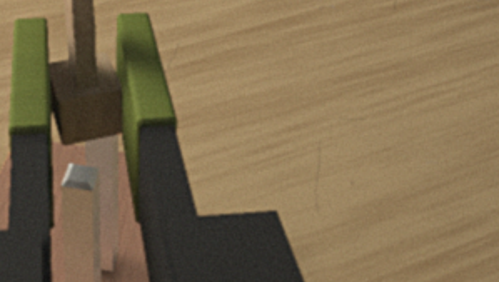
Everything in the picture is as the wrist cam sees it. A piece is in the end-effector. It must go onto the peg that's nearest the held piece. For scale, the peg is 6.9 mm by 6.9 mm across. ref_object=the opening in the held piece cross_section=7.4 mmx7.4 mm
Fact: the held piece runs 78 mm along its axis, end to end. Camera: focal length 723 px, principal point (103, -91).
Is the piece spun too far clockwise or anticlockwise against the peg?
anticlockwise
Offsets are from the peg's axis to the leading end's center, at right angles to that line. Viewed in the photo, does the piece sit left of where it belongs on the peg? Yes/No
No
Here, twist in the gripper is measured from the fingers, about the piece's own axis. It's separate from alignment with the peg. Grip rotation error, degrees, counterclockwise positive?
+9°
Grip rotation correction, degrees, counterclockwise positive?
-9°
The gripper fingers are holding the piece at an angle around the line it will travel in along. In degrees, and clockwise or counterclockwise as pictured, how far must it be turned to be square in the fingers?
9 degrees, clockwise
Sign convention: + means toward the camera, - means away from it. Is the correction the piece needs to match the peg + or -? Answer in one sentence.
The correction is +.
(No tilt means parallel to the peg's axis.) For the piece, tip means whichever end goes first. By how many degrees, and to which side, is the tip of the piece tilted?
2° to the right
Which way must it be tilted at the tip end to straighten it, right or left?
left
